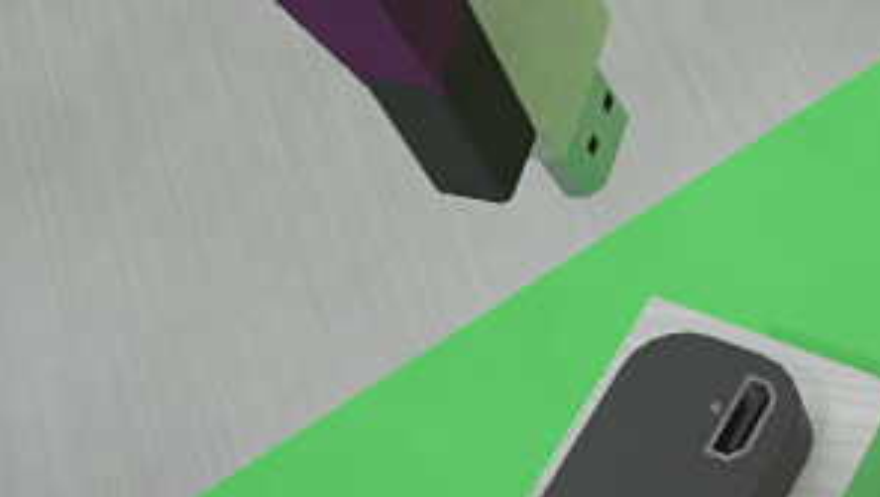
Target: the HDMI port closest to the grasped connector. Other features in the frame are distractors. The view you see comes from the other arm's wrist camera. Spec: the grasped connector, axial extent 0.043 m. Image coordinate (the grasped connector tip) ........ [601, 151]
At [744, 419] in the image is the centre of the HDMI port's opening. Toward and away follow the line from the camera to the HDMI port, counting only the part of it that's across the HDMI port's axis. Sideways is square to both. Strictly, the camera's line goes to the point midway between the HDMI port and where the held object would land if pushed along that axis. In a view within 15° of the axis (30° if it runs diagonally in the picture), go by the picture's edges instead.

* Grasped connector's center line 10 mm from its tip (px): [554, 80]
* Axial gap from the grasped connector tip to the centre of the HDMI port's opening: 57 mm
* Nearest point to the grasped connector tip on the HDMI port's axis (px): [607, 153]
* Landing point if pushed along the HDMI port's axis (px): [739, 417]

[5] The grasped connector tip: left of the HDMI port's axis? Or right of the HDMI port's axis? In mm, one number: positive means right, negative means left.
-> -1

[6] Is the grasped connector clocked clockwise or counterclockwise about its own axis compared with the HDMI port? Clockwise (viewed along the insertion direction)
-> Counterclockwise

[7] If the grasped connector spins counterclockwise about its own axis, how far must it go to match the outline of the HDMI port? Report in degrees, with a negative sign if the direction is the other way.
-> -13

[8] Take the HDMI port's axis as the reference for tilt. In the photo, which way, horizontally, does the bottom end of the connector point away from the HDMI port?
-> Right

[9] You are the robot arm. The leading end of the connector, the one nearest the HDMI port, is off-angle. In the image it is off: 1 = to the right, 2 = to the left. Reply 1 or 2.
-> 1
